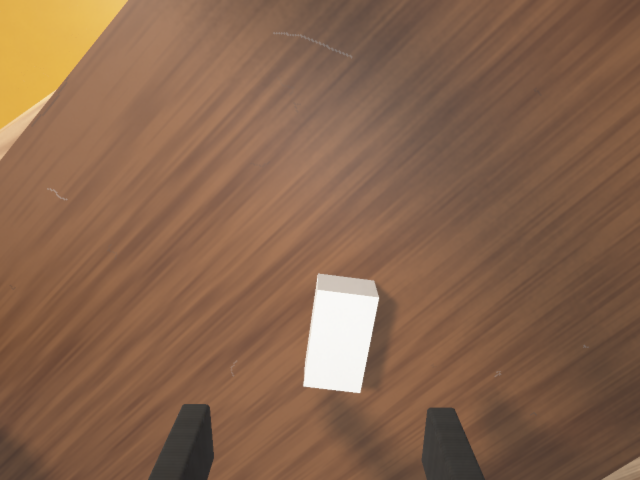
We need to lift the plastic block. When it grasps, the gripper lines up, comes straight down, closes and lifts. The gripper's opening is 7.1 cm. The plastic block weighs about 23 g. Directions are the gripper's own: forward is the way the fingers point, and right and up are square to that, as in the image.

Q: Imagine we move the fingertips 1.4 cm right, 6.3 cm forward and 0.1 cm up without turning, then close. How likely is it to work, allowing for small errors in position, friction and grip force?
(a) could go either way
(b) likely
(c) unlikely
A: b

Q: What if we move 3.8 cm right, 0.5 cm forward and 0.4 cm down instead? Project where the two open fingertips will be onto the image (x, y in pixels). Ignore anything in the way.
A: (326, 432) and (528, 435)

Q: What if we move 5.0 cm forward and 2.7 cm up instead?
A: (237, 294) and (402, 296)

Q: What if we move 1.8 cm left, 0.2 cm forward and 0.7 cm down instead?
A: (162, 442) and (368, 445)

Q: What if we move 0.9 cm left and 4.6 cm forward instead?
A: (218, 353) and (379, 355)

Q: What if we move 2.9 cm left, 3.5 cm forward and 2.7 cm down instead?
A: (170, 420) and (333, 422)

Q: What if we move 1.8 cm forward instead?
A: (224, 396) and (413, 399)

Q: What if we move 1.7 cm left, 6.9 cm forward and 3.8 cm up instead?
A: (208, 252) and (360, 255)
